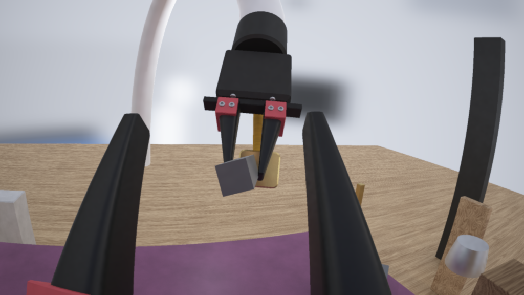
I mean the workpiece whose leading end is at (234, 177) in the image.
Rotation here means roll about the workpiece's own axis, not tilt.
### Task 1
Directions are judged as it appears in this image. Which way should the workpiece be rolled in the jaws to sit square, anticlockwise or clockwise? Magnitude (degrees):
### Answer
19° clockwise
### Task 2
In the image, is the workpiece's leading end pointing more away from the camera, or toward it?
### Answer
Toward
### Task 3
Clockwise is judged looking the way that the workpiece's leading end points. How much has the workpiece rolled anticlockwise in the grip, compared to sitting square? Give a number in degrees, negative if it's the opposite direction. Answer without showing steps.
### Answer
-19
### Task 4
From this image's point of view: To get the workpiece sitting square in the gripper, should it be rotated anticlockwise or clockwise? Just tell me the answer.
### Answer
Clockwise
